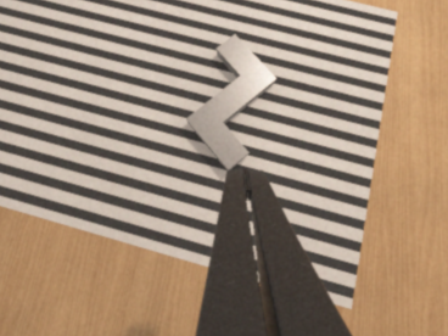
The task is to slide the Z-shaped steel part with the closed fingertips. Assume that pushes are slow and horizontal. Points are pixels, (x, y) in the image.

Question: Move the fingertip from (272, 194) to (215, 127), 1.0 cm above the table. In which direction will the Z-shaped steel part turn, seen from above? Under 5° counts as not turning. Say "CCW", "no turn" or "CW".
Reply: CW
